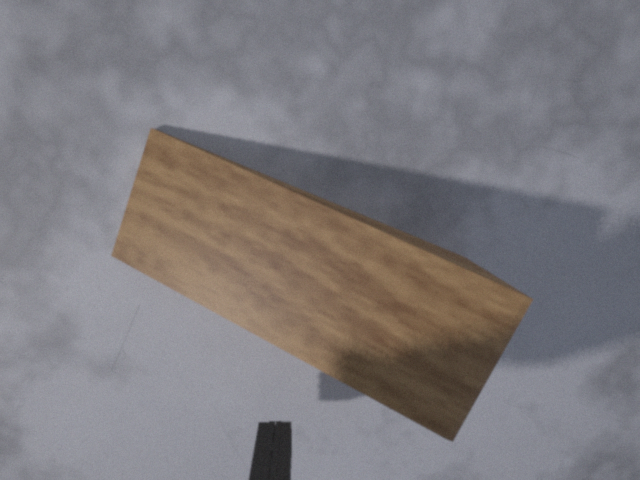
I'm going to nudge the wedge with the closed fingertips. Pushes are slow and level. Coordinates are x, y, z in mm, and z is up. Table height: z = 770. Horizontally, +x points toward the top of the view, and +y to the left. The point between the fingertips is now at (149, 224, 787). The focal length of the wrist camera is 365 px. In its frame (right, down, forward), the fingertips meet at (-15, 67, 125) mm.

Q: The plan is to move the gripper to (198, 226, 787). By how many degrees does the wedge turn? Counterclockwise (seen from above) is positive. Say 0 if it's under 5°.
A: -19

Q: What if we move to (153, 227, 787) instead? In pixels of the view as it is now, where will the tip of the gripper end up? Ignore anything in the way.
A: (264, 426)

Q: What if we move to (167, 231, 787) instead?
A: (252, 390)

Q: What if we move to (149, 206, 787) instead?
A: (326, 434)

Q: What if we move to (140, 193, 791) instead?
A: (364, 462)
